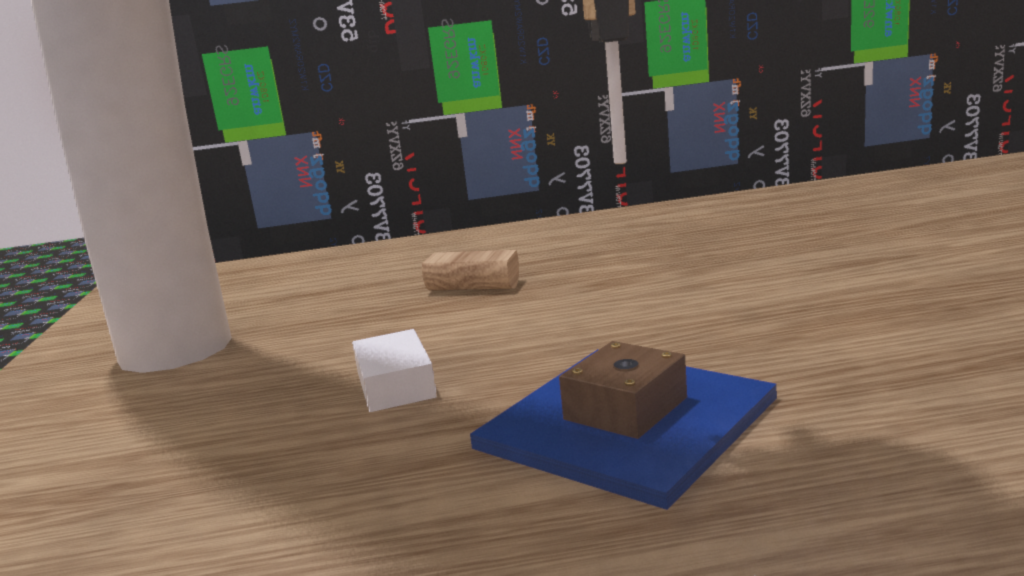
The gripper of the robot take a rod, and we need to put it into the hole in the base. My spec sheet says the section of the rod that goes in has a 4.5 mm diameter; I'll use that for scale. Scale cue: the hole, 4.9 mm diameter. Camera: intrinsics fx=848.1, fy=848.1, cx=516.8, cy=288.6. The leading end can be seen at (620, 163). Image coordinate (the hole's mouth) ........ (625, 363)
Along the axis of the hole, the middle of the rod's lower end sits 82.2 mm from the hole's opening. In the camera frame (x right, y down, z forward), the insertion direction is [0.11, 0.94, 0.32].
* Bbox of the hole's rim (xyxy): [619, 361, 631, 366]
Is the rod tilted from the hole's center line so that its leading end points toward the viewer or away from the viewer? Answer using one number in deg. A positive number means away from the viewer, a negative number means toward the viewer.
0
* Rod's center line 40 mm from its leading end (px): (612, 51)
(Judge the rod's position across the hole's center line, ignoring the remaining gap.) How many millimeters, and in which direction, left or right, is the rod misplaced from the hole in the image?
3.5 mm, right
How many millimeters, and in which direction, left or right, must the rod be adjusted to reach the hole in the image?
3.5 mm, left
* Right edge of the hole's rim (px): (632, 363)
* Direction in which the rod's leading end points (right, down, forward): [0.11, 0.94, 0.32]
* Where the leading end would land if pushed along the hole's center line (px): (634, 365)
